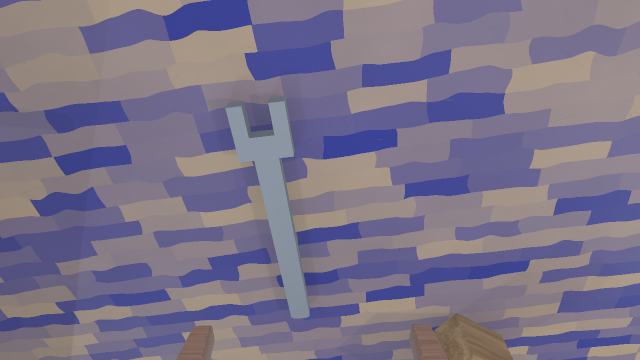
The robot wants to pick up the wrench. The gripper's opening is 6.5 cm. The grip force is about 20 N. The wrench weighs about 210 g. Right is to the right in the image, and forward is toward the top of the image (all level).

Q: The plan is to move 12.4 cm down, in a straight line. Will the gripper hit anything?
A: Yes.
